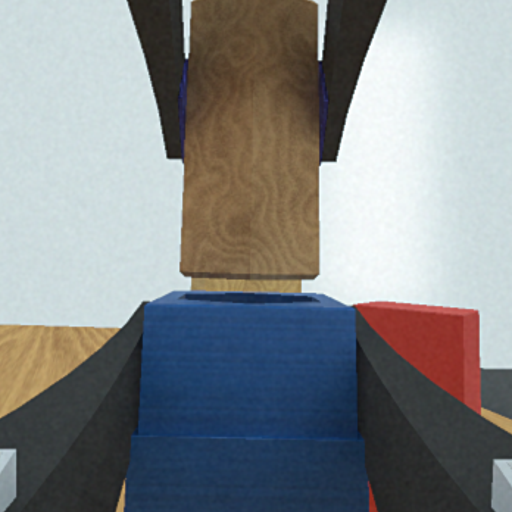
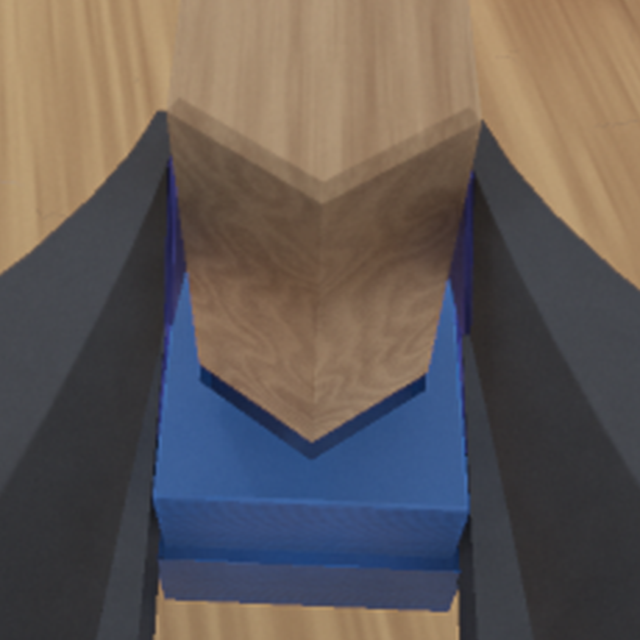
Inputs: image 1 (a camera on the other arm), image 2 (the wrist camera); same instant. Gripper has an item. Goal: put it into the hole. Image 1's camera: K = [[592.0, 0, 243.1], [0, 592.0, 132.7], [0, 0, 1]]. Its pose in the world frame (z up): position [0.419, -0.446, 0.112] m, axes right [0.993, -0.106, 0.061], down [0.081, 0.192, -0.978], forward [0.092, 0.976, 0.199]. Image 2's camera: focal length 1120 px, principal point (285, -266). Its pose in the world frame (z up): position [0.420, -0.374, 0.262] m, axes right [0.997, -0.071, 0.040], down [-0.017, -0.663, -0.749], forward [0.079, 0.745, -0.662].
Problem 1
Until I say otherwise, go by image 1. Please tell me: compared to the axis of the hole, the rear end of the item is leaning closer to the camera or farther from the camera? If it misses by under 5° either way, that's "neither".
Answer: neither
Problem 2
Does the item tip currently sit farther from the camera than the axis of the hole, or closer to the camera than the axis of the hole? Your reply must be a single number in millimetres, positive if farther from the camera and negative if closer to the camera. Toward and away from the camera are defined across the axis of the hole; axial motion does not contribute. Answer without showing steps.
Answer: 0.1
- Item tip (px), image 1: (249, 277)
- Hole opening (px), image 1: (248, 297)
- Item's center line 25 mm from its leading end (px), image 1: (251, 165)
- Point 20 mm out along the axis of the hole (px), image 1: (250, 205)
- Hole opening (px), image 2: (313, 317)
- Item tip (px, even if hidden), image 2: (313, 303)
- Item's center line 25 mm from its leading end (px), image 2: (317, 213)
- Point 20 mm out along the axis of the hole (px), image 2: (315, 250)
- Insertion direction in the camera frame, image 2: [0.00, 0.75, 0.66]
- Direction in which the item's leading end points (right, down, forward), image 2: [0.00, 0.76, 0.65]
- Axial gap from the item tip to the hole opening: 4.2 mm
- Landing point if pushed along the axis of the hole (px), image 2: (313, 316)
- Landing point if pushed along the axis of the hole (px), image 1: (248, 297)
